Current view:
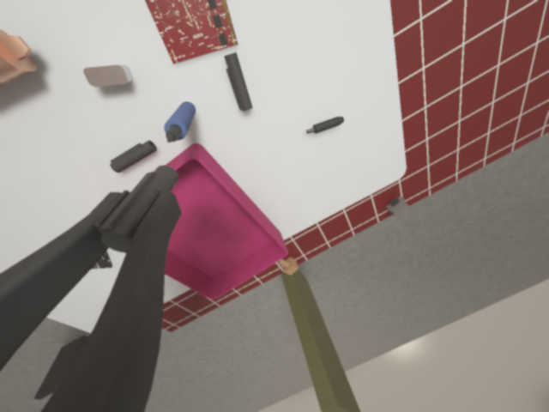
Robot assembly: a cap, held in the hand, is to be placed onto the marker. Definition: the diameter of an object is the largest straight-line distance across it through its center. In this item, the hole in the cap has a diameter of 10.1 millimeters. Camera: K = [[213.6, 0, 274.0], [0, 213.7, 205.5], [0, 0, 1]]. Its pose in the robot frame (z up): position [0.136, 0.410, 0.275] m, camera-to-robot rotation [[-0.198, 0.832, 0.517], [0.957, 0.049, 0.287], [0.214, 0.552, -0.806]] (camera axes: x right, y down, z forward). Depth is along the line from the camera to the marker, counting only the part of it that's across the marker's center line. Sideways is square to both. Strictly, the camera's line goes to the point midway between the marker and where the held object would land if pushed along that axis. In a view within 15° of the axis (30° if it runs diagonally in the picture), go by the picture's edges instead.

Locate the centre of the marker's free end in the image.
[169, 140]
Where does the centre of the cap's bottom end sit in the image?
[167, 174]
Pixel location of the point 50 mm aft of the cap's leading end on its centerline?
[124, 236]
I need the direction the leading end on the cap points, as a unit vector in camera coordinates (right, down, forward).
[0.00, -0.65, 0.76]
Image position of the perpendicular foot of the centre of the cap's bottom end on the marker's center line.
[161, 153]
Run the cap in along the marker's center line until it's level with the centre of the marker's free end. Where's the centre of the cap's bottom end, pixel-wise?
[173, 159]
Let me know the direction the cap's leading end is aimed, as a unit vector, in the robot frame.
[-0.15, 0.18, -0.97]
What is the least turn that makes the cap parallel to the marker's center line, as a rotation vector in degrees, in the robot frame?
[-11, -9, 0]
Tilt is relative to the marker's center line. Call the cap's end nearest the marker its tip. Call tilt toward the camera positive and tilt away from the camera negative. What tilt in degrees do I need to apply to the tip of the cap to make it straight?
-12°
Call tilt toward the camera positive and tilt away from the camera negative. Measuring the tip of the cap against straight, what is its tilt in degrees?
+12°
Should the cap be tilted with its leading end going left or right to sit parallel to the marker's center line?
Left
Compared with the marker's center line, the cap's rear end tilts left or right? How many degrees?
Left, 6°
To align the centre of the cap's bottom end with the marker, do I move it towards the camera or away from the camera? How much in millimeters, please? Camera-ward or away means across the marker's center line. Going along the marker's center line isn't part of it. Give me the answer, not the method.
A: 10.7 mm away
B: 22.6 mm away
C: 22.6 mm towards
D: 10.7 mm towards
D
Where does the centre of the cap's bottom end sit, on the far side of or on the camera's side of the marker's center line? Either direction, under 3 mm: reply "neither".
Far side
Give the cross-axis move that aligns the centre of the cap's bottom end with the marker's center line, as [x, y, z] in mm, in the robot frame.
[-13.0, -2.5, 0.0]
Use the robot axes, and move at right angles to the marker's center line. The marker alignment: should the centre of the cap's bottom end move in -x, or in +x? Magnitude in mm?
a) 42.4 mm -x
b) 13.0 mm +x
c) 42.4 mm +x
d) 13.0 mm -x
d
